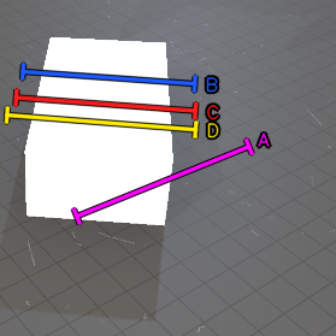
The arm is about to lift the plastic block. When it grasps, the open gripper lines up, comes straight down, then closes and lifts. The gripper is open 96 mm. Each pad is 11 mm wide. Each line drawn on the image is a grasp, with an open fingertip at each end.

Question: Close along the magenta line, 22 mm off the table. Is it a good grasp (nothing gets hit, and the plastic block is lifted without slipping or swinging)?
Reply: No.
